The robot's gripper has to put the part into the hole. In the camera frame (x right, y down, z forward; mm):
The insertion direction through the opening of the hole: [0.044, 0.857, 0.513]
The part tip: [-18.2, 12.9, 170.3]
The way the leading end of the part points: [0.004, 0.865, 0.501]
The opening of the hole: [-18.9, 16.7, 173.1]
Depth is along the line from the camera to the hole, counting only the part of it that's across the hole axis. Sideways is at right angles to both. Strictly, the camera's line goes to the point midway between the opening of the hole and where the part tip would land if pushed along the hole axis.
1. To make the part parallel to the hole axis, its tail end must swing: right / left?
Left
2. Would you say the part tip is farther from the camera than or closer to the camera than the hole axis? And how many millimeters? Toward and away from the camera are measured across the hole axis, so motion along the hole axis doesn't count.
Closer, 0.6 mm
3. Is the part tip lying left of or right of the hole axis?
Right
